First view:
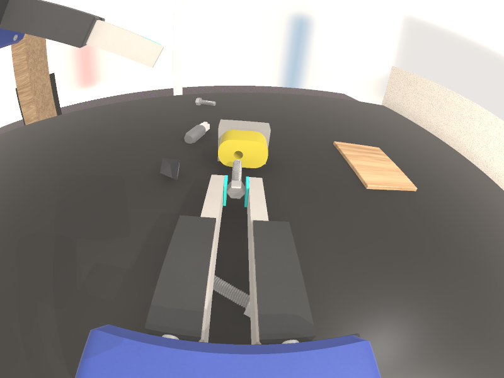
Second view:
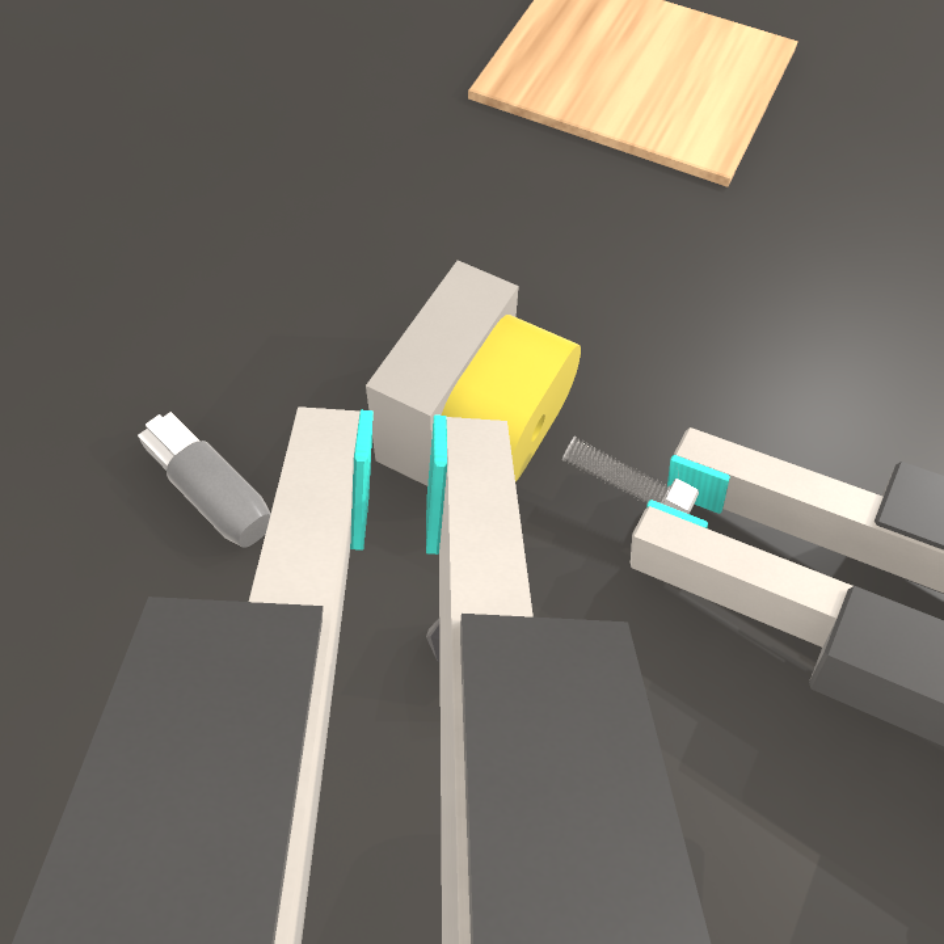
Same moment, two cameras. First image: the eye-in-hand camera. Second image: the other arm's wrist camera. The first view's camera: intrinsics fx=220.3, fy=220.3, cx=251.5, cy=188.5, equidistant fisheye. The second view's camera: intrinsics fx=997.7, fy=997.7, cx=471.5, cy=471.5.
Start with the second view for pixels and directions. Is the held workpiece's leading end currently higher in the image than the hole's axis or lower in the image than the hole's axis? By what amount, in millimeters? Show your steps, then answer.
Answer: Tip at [568, 448], hole at [538, 428]
Gap along the axis ≈ 9.6 mm
Pushed straight in, it lands at [537, 433]
Its miss has a component of 5.6 px toward the bottom of the picture
Scale that way ≈ 3.6 px/mm
Offset = 5.6 / 3.6 = 1.6 mm
=> lower, 1.6 mm

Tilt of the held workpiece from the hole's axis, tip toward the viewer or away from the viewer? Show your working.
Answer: If it were straight, the held workpiece would be seen about 81° from end-on
It's seen about 86° from end-on
Its rear end leans 86 - 81 = 5° away from the viewer, so its tip points toward the viewer
=> toward

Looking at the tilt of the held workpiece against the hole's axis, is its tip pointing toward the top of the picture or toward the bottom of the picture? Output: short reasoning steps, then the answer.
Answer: Tip at [568, 448]
30 mm back along its center line: [665, 499]
If it were straight, that would be at [668, 494]
The difference has a component of 5.7 px toward the bottom of the picture
At about 3.69 px/mm, that's 5.7 / 3.69 = 1.5 mm
Its rear end leans asin(1.5 / 30) = 3° that way, so its tip points toward the top of the picture
=> up
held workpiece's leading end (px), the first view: [237, 163]
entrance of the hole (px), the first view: [238, 155]
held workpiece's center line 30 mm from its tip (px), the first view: [236, 187]
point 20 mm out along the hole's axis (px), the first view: [237, 167]
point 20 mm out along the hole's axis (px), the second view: [603, 458]
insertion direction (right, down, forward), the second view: [-0.88, -0.42, 0.23]
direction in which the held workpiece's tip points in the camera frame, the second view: [-0.87, -0.47, 0.13]
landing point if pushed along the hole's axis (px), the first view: [237, 157]

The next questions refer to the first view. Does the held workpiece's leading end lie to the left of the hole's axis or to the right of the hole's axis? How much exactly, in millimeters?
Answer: left, 0.3 mm

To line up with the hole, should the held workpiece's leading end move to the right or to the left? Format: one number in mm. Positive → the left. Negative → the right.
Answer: -0.3

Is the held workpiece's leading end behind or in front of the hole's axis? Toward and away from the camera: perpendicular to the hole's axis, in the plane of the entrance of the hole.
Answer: behind
